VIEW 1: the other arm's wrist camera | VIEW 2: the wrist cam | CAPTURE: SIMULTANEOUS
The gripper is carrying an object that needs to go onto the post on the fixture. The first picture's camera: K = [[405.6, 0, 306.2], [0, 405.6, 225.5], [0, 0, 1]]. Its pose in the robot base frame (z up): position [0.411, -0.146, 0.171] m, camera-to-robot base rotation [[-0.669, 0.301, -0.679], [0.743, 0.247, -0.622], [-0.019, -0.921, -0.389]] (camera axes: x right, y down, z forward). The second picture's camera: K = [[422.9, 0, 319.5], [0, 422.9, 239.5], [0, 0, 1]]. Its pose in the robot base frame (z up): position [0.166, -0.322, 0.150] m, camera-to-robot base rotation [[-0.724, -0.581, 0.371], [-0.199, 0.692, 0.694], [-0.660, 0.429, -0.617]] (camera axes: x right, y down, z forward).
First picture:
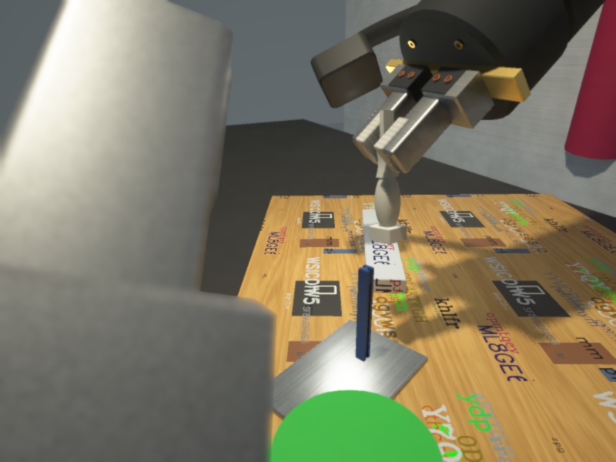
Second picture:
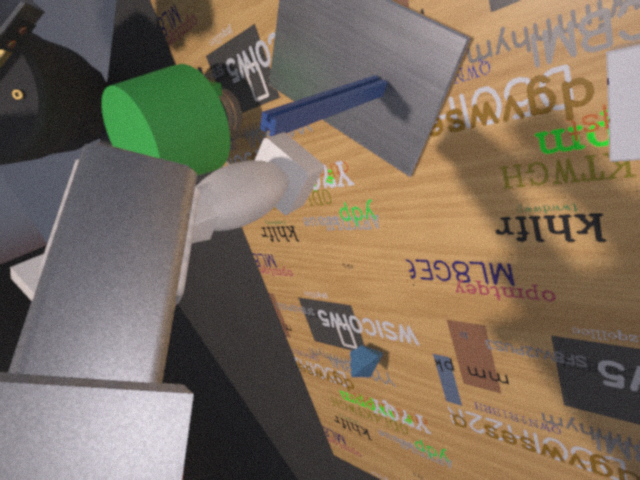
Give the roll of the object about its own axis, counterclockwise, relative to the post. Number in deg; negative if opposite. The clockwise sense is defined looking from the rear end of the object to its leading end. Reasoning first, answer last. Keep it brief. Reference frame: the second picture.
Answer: Across its leading end, its midline runs from [273, 153] to [314, 187]
Matched to the post, that would run from [272, 156] to [315, 183]
So it's rolled about 9° clockwise
Answer: -9

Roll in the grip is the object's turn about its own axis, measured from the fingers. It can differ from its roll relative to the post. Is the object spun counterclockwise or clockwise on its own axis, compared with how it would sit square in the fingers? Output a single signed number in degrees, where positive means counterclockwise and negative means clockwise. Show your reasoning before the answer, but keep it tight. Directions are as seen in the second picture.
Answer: Across its leading end, its midline runs from [273, 153] to [314, 187]
Square in the fingers, that would run from [275, 148] to [311, 191]
So it's rolled about 12° counterclockwise
Answer: 12

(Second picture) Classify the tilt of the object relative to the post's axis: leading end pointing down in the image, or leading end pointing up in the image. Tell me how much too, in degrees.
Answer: down, 1°

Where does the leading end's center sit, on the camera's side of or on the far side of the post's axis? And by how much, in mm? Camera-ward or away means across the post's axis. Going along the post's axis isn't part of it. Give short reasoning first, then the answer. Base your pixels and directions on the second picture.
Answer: The second picture: leading end at [293, 170], post at [266, 125]
The first picture: leading end at [387, 239], post at [366, 266]
Let g be the gap along the axis, d the offset away from the second picture's camera, and s the offset downward in the second picture
s ≈ 14.7 mm
In the second picture it looks -3.0 mm out along the axis: 0.78 g + 0.62 d - 0.04 s = -3.0
In the first picture it looks 16.0 mm out along the axis: 0.88 g - 0.47 d + 0.09 s = 16.0
Solving: g = 8.7 mm, d = -14.9 mm
Answer: camera's side, 14.9 mm

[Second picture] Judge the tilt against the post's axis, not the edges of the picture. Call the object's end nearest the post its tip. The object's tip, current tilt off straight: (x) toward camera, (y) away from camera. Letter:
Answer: y
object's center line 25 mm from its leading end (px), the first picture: [387, 195]
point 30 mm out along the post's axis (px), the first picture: [368, 215]
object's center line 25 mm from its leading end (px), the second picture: [232, 197]
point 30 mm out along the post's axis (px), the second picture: [182, 155]
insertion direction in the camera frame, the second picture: [0.66, -0.43, 0.62]
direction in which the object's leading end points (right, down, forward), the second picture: [0.53, -0.39, 0.76]
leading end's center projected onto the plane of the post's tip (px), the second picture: [314, 160]
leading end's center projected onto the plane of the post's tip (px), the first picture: [387, 253]
